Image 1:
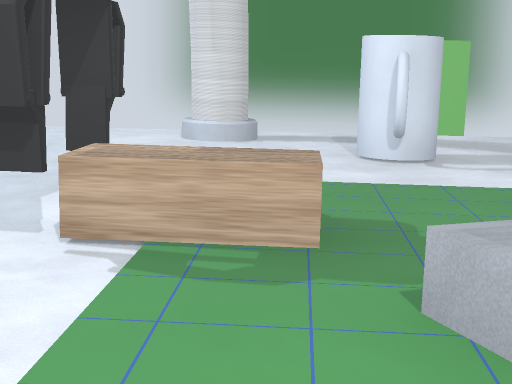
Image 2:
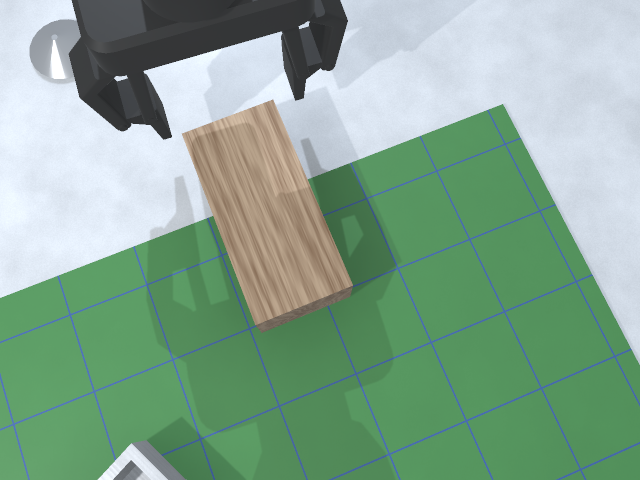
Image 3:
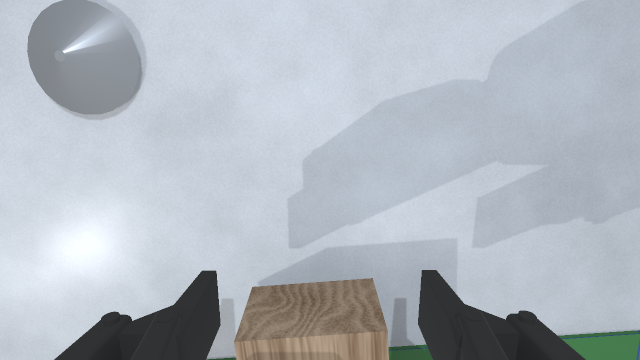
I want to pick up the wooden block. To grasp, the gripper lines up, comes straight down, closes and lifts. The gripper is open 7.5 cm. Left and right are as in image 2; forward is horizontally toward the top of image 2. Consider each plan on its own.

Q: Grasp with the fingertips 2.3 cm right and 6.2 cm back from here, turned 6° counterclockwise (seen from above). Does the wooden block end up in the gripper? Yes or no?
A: Yes

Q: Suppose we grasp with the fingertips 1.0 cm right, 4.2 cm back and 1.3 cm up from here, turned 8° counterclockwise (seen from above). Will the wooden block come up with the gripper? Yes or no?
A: No

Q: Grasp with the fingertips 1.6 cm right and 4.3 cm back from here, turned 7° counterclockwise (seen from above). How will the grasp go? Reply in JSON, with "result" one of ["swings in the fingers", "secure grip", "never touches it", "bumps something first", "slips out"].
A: {"result": "secure grip"}

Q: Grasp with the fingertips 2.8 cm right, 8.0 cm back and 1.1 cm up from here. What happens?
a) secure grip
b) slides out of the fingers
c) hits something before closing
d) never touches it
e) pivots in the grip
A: d

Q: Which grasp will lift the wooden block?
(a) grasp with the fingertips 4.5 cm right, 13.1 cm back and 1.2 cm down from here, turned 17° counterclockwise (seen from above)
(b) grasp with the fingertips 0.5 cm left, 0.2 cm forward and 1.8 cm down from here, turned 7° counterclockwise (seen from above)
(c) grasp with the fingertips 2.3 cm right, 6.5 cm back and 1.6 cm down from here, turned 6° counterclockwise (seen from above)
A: (c)

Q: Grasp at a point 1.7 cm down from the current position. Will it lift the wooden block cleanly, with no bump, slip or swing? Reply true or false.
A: false

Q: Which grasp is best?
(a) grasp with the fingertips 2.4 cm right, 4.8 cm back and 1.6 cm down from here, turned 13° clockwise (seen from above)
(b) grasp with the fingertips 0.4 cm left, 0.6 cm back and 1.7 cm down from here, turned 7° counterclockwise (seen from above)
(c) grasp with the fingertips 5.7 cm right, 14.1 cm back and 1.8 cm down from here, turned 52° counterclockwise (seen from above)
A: (b)

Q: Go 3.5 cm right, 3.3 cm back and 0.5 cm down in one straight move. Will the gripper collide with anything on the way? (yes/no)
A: yes

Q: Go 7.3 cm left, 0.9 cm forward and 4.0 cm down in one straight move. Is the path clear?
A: No
